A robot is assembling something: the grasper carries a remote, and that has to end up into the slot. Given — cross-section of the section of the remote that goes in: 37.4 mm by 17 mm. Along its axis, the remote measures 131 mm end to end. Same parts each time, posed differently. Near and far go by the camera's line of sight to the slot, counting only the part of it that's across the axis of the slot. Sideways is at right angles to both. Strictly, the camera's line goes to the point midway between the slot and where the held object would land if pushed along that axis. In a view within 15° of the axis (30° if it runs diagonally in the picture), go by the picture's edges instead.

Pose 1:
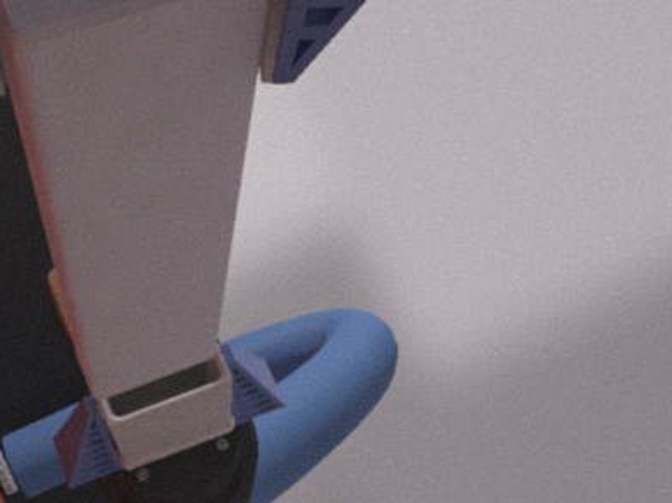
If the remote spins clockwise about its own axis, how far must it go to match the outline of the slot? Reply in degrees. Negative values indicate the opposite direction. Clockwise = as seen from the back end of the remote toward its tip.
+1.9
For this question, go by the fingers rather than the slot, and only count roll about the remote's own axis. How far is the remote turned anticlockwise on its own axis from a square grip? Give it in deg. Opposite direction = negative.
+19.1
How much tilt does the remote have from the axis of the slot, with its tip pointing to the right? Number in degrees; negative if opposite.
-4.3
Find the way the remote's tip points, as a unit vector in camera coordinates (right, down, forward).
[0.02, 0.43, 0.90]

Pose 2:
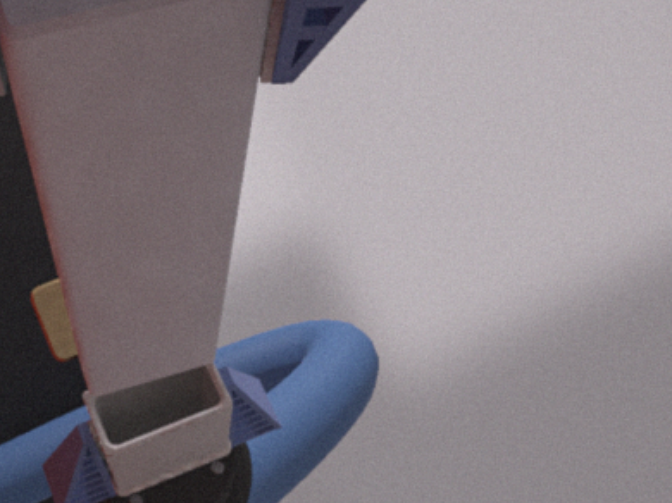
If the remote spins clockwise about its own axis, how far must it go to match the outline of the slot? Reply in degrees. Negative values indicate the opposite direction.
-4.3
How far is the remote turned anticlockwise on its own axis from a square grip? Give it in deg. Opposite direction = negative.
+14.6
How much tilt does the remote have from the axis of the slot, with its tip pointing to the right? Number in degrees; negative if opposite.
-2.4
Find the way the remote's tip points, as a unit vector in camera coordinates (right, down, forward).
[0.02, 0.43, 0.90]

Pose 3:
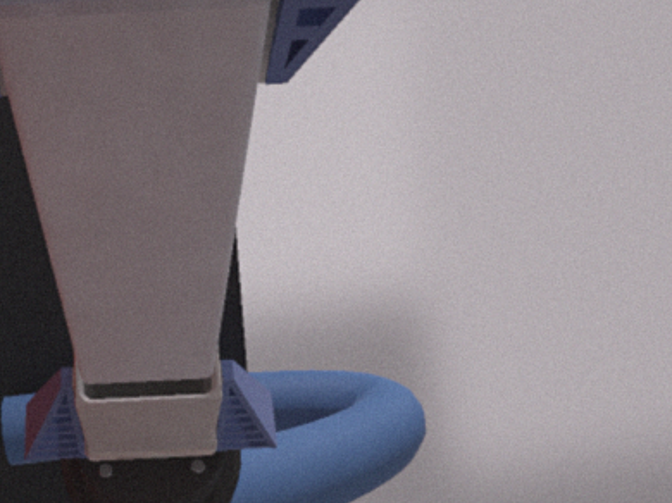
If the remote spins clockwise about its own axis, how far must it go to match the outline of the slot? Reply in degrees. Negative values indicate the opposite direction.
0.0
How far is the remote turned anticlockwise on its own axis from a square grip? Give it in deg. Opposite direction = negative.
0.0
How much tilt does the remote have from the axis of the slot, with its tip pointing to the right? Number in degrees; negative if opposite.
0.0
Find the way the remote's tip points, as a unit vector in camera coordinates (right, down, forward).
[0.02, 0.43, 0.90]

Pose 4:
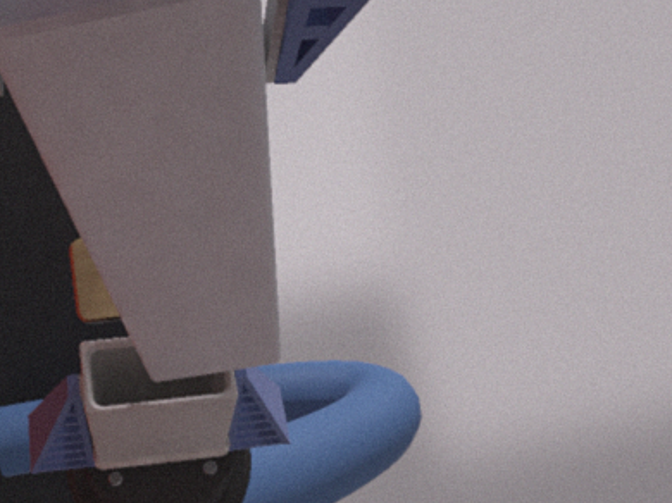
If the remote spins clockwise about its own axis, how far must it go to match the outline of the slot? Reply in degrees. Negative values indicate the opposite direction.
-1.2
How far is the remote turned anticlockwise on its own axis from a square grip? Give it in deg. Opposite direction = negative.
+2.6
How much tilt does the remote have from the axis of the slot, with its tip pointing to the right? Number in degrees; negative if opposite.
+9.1
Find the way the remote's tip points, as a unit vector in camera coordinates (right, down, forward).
[0.17, 0.41, 0.90]

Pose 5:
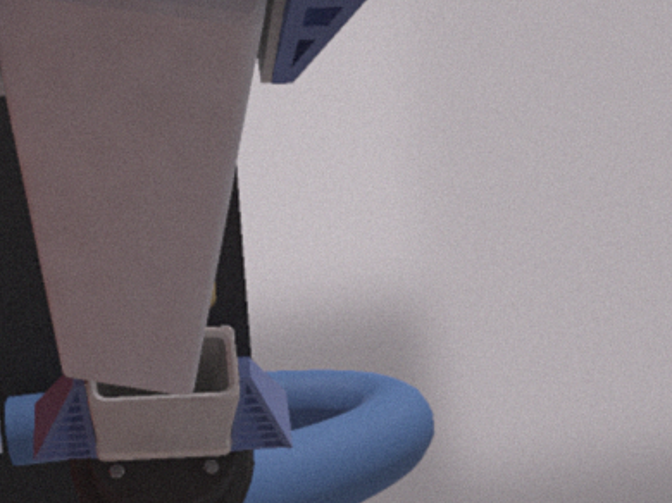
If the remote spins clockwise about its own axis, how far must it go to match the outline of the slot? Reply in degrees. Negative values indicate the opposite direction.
-12.1
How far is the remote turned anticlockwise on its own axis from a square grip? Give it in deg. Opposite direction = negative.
-12.1
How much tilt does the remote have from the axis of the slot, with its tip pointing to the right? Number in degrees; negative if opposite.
-2.1
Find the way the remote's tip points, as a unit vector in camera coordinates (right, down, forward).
[-0.02, 0.44, 0.90]

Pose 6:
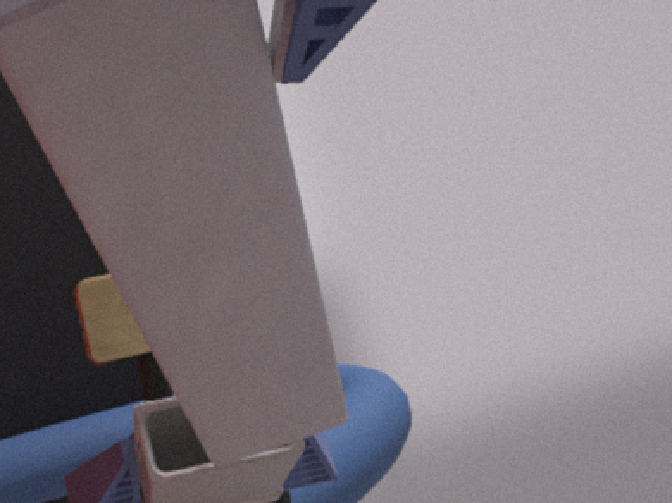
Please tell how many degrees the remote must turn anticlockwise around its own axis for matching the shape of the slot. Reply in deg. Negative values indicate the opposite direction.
-0.9
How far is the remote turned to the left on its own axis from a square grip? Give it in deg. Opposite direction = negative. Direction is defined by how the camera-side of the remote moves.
-9.2
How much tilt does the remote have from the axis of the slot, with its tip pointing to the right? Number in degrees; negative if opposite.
+21.2
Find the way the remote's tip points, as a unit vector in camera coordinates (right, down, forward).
[0.30, 0.58, 0.75]
